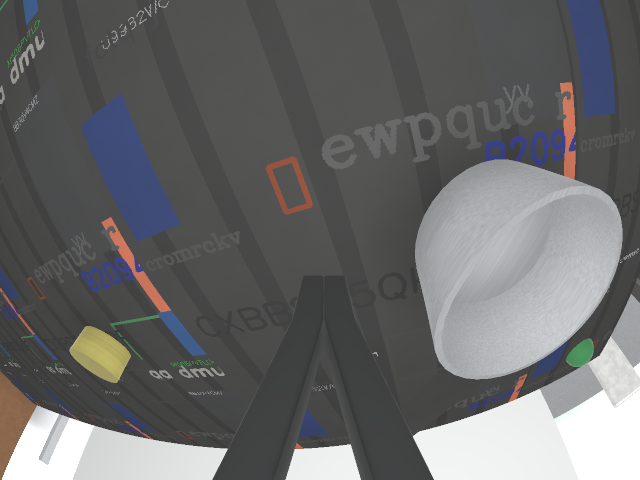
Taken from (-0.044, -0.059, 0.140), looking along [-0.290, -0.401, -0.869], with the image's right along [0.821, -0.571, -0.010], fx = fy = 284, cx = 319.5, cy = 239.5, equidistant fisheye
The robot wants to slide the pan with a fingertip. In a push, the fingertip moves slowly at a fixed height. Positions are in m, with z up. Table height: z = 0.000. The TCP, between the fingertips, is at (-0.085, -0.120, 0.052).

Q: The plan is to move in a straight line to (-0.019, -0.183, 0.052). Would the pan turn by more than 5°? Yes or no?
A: No
